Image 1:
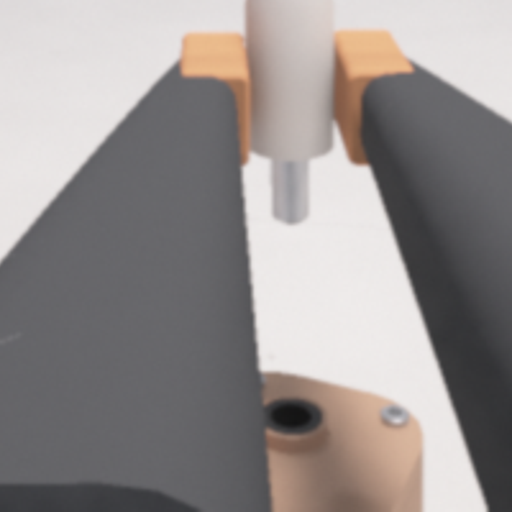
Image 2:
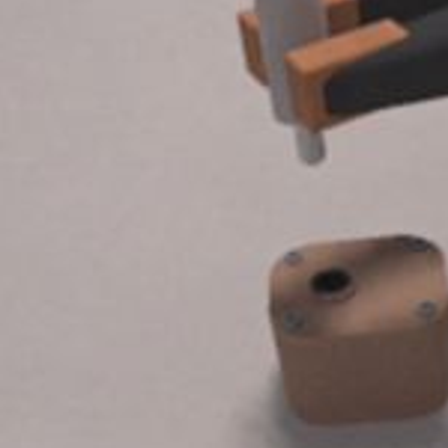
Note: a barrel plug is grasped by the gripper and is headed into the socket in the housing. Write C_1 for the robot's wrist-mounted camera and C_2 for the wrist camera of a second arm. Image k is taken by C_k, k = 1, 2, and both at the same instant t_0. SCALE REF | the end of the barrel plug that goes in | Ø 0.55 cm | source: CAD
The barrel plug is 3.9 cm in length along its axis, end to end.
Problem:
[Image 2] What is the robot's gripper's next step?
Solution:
It's lined up and straight, so guide it straight in.
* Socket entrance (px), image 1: [290, 416]
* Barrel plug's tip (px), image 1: [290, 219]
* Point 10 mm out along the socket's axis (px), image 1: [290, 352]
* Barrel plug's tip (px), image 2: [312, 160]
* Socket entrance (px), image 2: [331, 282]
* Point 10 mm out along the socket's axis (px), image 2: [325, 244]
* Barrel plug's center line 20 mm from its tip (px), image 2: [298, 64]
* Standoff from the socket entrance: 30.3 mm
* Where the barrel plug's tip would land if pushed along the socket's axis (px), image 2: [331, 282]
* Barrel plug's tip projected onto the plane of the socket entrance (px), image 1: [291, 416]
